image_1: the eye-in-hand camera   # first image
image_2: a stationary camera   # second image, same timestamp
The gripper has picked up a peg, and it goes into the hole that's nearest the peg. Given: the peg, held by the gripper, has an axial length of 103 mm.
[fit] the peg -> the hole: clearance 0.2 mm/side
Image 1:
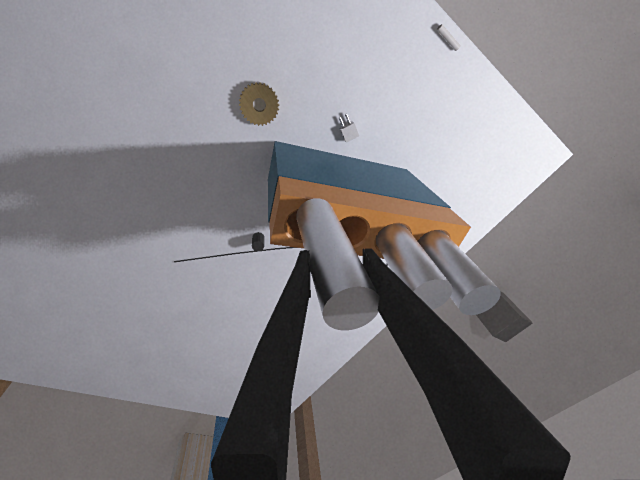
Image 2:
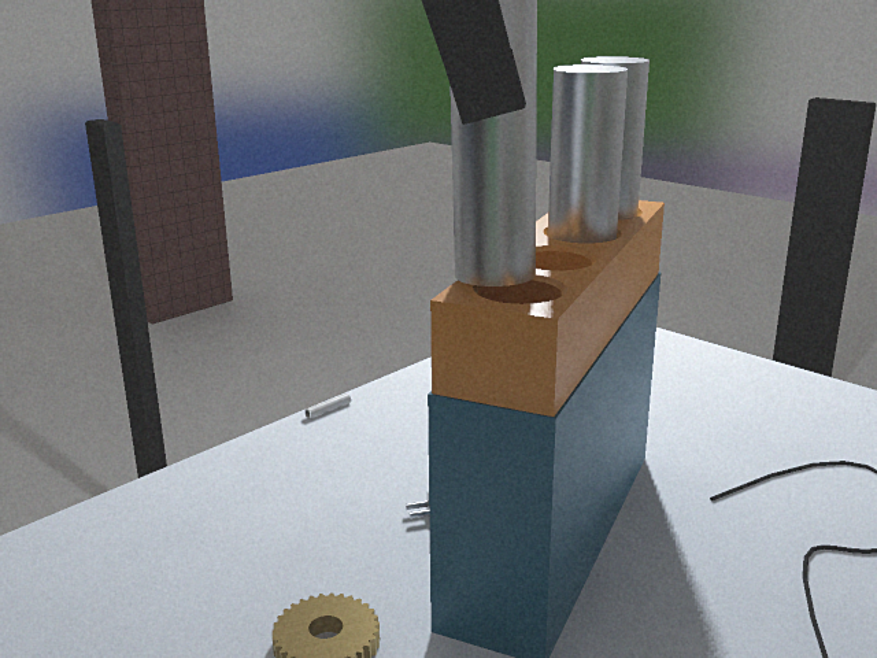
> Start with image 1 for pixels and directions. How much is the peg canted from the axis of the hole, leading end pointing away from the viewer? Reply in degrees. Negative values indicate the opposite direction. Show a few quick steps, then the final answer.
If it were straight, the peg would be seen about 31° from end-on
It's seen about 30° from end-on
Its tail end leans 31 - 30 = 1° toward the viewer, so its leading end points away from the viewer
=> 1
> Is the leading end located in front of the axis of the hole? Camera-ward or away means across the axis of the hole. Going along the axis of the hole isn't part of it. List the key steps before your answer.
Image 1: leading end at (315, 215), hole at (304, 226)
Image 2: leading end at (495, 274), hole at (519, 287)
Let g be the gap along the axis, d the offset away from image 1's camera, and s the offset to the right in image 1
s ≈ 10.2 mm
In image 1 it looks -6.4 mm out along the axis: 0.53 g + 0.85 d - 0.03 s = -6.4
In image 2 it looks 4.7 mm out along the axis: 0.95 g + 0.04 d + 0.32 s = 4.7
Solving: g = 1.9 mm, d = -8.3 mm
=> yes
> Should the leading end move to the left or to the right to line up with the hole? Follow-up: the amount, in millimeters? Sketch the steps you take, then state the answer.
Leading end at (315, 215), hole at (304, 226)
Gap along the axis ≈ 1.8 mm
Pushed straight in, it lands at (314, 214)
Its miss has a component of 12.3 px to the right
Scale that way ≈ 1.21 px/mm
Offset = 12.3 / 1.21 = 10.2 mm
=> left, 10.2 mm
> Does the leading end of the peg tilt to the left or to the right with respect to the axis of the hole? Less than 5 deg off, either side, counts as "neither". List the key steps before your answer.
Leading end at (315, 215)
50 mm back along its center line: (328, 250)
If it were straight, that would be at (325, 252)
The difference has a component of 3.4 px to the right
At about 1.5 px/mm, that's 3.4 / 1.5 = 2.3 mm
Its tail end leans asin(2.3 / 50) = 3° that way, so its leading end points to the left
=> neither
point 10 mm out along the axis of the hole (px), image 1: (306, 232)
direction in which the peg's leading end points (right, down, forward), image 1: [-0.16, -0.52, 0.84]
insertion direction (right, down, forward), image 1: [-0.12, -0.54, 0.83]
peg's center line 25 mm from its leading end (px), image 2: (494, 210)
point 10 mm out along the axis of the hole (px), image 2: (520, 262)
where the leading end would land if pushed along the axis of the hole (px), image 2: (495, 279)
